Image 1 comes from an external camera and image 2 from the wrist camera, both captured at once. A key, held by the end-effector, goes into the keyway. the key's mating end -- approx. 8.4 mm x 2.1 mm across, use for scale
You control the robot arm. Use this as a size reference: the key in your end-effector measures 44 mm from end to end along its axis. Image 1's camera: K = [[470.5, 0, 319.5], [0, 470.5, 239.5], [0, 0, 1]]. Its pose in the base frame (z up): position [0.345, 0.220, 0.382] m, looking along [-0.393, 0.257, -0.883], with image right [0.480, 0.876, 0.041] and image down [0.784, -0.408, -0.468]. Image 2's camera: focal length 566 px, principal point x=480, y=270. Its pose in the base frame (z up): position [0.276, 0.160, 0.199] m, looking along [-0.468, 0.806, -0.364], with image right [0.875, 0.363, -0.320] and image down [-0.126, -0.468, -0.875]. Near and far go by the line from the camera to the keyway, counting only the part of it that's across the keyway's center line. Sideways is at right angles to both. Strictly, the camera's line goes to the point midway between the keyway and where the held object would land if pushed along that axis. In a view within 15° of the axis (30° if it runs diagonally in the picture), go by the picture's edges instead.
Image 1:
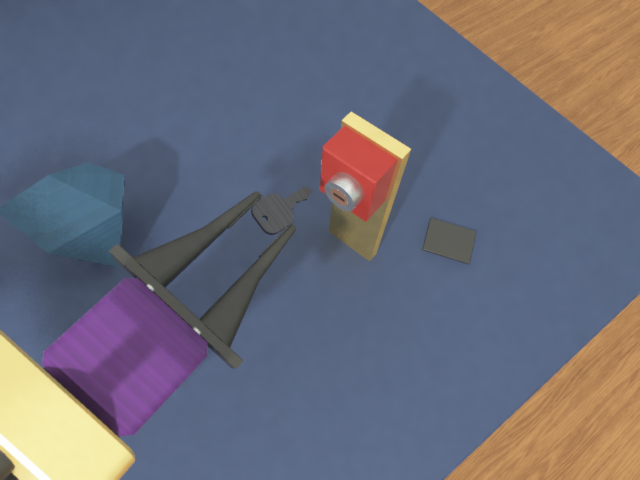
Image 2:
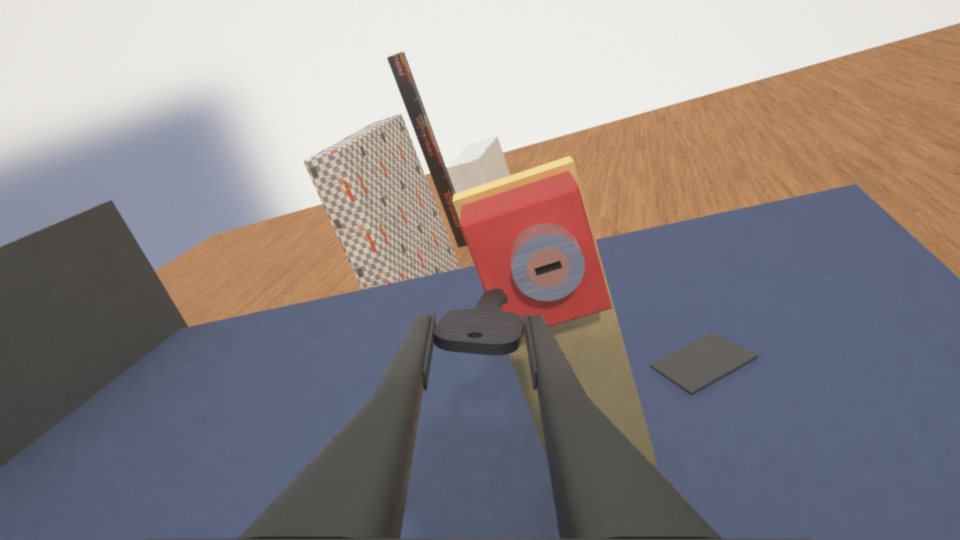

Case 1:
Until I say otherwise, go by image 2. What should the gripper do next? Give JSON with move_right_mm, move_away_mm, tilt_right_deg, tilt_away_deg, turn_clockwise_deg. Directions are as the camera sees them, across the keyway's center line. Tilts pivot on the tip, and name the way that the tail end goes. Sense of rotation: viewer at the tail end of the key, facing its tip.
{"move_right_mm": 17.5, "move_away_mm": -1.9, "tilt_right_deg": 9, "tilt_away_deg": 8, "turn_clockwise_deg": -19}
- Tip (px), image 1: x=310, y=190
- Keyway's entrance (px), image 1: x=339, y=197
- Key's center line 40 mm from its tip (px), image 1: x=263, y=219
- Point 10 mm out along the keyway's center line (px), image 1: x=329, y=207
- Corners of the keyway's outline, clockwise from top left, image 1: x=333, y=192, x=344, y=199, x=344, y=202, x=333, y=194
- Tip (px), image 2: x=498, y=292
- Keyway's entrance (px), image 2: x=548, y=268
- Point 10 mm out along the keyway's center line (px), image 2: x=551, y=280
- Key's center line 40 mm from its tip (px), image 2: x=474, y=341
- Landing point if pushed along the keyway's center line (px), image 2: x=498, y=281
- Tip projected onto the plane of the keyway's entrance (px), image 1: x=318, y=182
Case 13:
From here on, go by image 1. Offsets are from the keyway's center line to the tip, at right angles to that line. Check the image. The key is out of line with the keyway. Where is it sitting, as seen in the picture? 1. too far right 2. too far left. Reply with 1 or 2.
2
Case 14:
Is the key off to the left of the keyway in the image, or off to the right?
It's off to the left.
